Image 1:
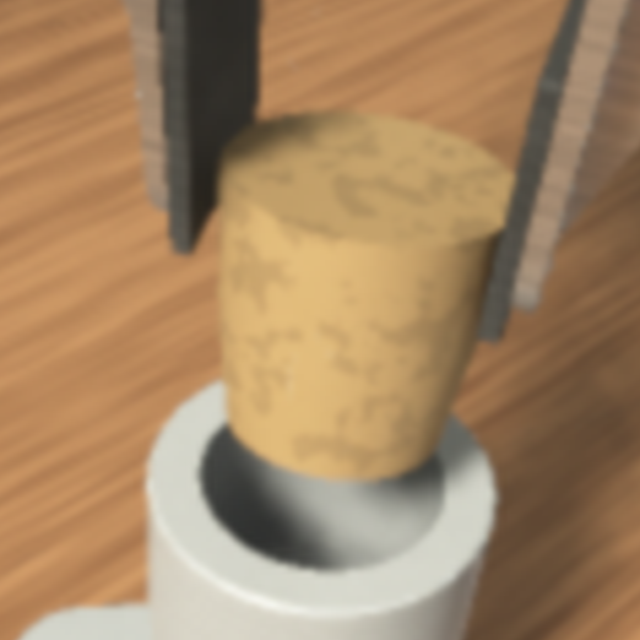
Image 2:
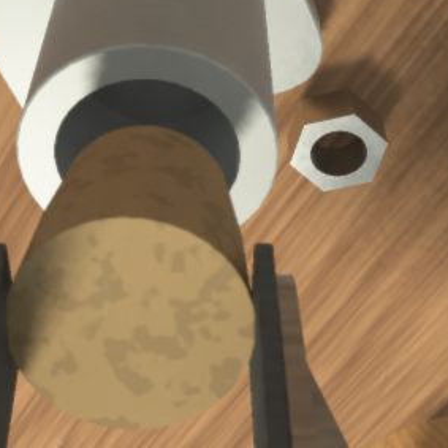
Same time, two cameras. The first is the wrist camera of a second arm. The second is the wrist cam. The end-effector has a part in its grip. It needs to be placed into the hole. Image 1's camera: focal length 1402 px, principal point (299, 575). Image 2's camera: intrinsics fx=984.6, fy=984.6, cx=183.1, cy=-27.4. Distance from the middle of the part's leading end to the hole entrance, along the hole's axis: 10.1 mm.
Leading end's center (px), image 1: (333, 414)
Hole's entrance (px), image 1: (322, 476)
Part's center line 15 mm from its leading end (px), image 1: (352, 295)
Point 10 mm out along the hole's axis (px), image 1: (330, 414)
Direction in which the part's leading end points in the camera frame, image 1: [-0.11, 0.75, 0.65]
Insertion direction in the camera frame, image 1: [-0.07, 0.64, 0.77]
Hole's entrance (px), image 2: (147, 156)
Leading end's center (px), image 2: (146, 200)
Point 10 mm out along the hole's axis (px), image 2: (143, 200)
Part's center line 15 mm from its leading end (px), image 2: (138, 261)
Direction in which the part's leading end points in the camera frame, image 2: [0.03, -0.31, 0.95]
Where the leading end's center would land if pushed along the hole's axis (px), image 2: (149, 157)
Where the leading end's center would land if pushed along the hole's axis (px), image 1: (326, 477)

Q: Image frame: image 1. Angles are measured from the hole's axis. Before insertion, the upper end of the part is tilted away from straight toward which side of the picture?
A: Right

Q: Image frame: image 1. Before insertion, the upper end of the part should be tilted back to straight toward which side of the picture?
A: Left

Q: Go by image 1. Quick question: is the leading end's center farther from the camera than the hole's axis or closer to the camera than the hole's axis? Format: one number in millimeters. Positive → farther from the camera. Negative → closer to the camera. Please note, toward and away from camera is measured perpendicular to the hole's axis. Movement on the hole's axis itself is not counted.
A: -0.1

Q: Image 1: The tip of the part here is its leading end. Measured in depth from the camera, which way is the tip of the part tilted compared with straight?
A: Toward the camera

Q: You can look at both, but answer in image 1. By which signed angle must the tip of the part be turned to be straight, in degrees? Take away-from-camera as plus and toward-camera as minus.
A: +9.7°

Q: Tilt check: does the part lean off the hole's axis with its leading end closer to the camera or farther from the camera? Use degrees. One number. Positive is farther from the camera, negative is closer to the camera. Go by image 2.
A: +9.8

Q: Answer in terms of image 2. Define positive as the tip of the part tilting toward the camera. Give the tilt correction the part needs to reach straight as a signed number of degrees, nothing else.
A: 9.8

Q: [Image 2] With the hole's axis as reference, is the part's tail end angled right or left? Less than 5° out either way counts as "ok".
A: ok
